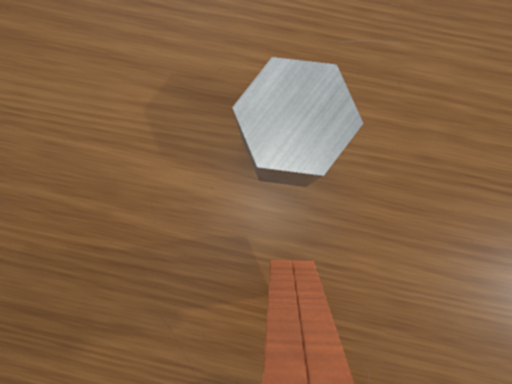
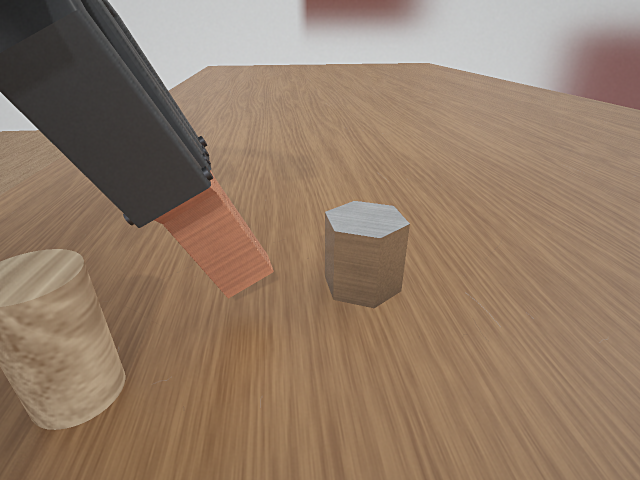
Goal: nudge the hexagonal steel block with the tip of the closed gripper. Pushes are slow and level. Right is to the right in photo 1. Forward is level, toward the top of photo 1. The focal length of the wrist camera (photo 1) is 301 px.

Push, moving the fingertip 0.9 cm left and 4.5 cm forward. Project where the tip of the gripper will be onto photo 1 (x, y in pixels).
[265, 160]

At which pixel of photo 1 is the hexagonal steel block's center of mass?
[291, 132]

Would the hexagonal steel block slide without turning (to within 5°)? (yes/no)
no

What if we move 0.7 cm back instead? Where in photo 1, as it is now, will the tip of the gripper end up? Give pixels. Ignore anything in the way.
[290, 308]

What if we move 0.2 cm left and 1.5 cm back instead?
[285, 331]

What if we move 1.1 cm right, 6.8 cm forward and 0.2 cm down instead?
[319, 98]

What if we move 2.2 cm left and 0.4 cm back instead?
[227, 297]

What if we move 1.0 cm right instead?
[319, 288]

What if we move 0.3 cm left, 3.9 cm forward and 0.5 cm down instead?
[280, 179]
